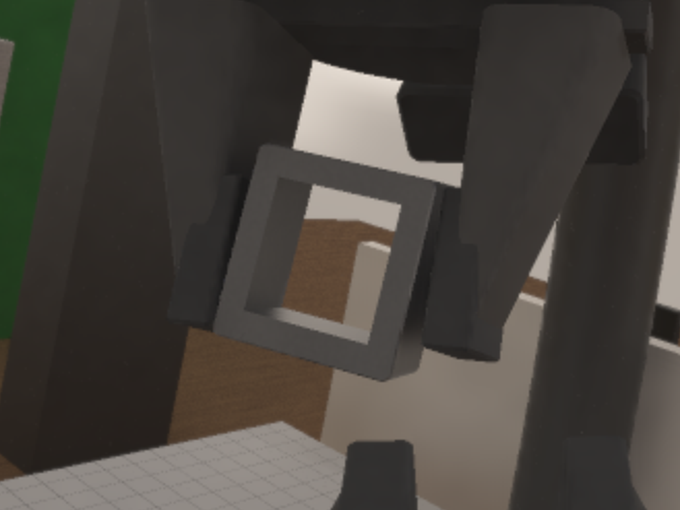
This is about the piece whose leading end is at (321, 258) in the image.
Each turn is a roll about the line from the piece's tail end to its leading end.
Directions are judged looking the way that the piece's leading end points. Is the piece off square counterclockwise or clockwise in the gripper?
Counterclockwise
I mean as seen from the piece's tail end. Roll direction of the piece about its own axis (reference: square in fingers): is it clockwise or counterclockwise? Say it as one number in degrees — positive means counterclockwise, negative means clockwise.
9
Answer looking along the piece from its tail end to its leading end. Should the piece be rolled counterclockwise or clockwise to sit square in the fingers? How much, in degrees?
Clockwise, 9°
